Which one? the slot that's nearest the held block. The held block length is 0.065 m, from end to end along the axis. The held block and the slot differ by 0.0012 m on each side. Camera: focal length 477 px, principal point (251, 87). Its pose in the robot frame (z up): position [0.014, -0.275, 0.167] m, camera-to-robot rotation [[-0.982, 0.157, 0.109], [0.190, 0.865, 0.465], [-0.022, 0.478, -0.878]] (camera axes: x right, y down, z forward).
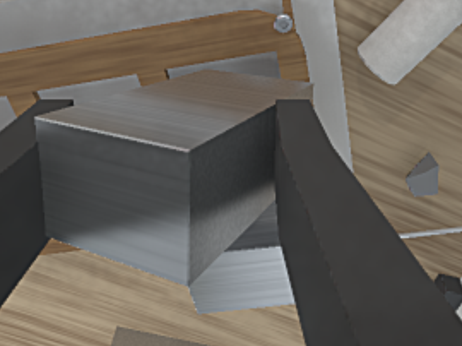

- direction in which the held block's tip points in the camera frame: [0.43, -0.18, 0.89]
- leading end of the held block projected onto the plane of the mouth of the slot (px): (256, 87)
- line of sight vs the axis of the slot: 30 deg

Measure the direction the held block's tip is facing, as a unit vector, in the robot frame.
[-0.35, 0.34, -0.87]

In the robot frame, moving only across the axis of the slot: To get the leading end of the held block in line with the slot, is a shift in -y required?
no

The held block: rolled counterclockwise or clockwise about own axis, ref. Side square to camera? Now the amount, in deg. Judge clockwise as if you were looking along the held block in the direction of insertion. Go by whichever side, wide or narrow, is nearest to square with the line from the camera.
clockwise, 35 deg
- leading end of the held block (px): (255, 116)

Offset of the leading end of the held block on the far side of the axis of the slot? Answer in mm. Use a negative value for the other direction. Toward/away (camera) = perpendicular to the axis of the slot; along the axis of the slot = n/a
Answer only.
-4

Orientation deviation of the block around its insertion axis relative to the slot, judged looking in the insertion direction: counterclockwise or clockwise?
clockwise

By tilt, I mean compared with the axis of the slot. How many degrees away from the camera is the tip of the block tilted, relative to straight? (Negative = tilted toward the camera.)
15°

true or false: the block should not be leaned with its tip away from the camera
true
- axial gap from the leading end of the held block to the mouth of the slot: 18 mm
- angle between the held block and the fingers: 27 deg
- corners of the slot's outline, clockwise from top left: (164, 69), (276, 50), (289, 121), (185, 137)
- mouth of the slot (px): (228, 96)
